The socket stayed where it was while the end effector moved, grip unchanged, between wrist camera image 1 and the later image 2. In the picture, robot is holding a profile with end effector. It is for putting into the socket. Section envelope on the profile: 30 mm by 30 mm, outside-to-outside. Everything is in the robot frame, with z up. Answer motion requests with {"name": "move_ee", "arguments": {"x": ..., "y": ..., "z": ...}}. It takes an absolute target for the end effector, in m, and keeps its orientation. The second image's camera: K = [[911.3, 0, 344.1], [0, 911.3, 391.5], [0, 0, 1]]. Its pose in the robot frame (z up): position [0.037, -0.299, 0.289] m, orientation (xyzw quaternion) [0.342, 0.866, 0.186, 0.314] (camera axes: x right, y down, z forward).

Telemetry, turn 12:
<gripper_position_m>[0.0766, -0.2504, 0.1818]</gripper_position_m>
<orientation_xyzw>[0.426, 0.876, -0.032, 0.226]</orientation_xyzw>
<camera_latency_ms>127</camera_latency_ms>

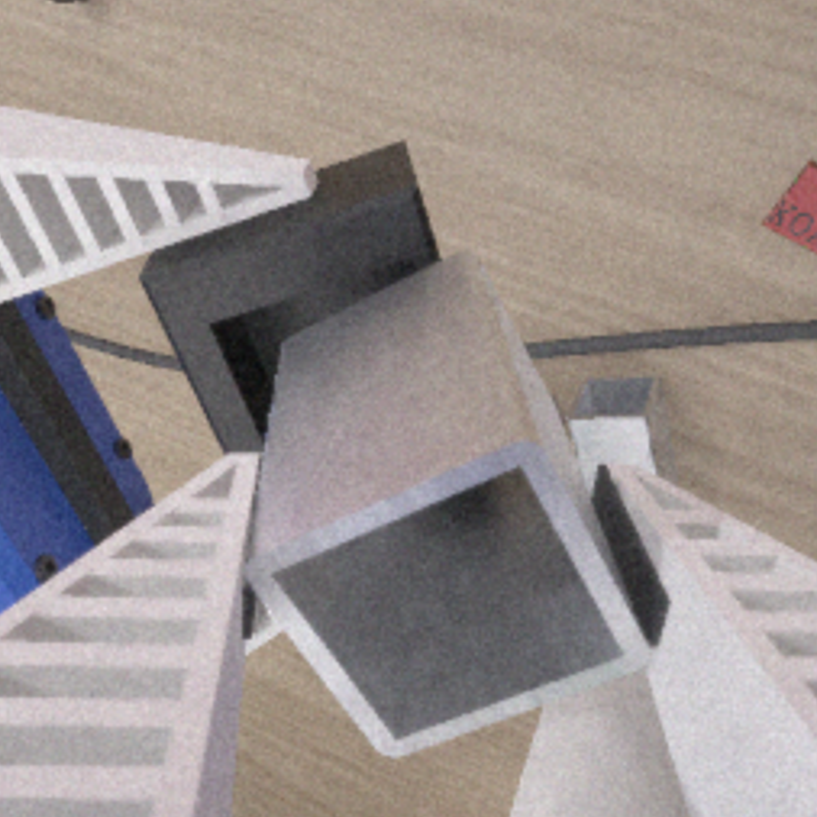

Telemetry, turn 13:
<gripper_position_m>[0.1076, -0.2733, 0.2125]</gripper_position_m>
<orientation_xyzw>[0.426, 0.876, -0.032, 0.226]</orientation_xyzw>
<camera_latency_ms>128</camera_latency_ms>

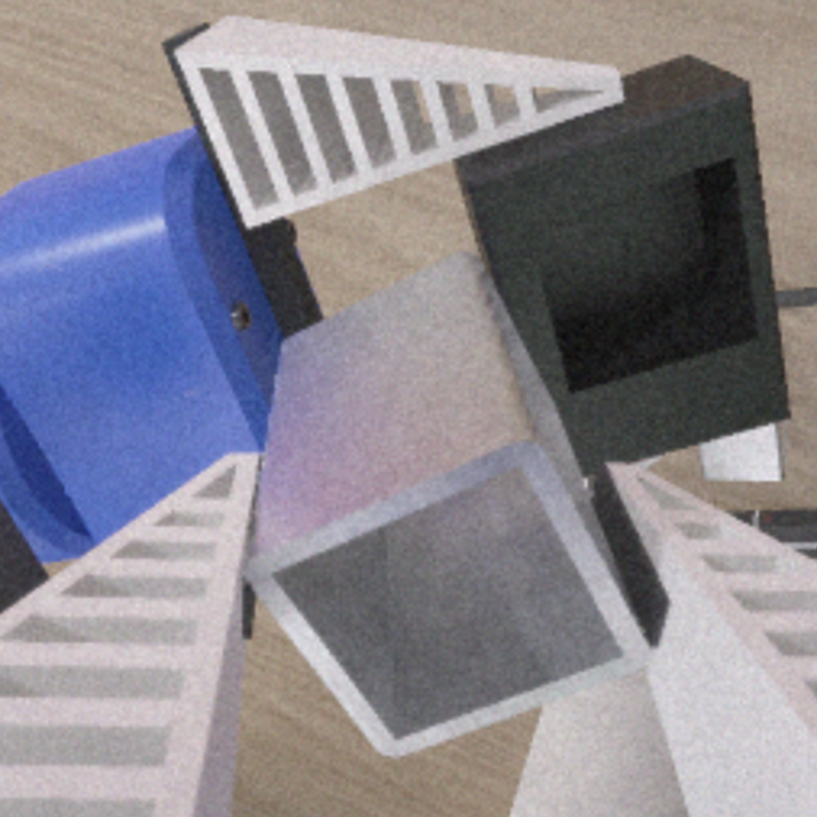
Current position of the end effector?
[0.1076, -0.2733, 0.2125]
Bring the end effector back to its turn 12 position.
{"name": "move_ee", "arguments": {"x": 0.0766, "y": -0.2504, "z": 0.1818}}
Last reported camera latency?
128 ms
